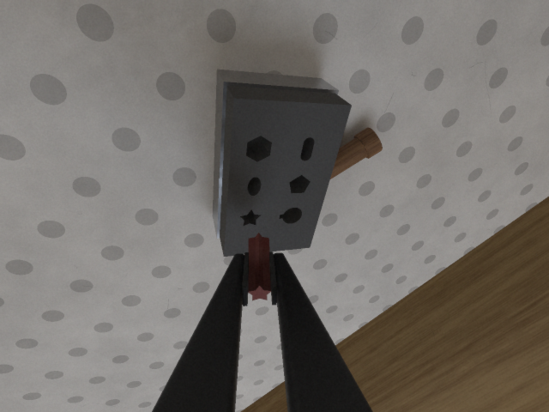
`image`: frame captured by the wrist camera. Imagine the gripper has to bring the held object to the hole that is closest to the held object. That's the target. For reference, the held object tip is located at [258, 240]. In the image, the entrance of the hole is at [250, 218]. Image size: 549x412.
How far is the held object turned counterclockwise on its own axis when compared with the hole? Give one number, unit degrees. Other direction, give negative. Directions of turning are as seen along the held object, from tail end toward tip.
7
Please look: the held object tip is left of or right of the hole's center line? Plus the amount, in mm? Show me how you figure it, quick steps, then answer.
Tip at [258, 240], hole at [250, 218]
Gap along the axis ≈ 18.1 mm
Pushed straight in, it lands at [251, 219]
Its miss has a component of 0.8 px right
Scale that way ≈ 1.74 px/mm
Offset = 0.8 / 1.74 = 0.5 mm
Answer: Right, 0.5 mm
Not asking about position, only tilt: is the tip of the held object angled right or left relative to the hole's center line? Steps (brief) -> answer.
Tip at [258, 240]
30 mm back along its center line: [259, 286]
If it were straight, that would be at [274, 285]
The difference has a component of 14.4 px left
At about 2.22 px/mm, that's 14.4 / 2.22 = 6.5 mm
Its tail end leans asin(6.5 / 30) = 13° that way, so its tip points right
Answer: Right
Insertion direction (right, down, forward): [-0.28, -0.59, 0.75]
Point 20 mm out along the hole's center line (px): [258, 242]
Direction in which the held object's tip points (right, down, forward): [-0.05, -0.59, 0.80]
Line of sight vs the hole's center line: 42 degrees
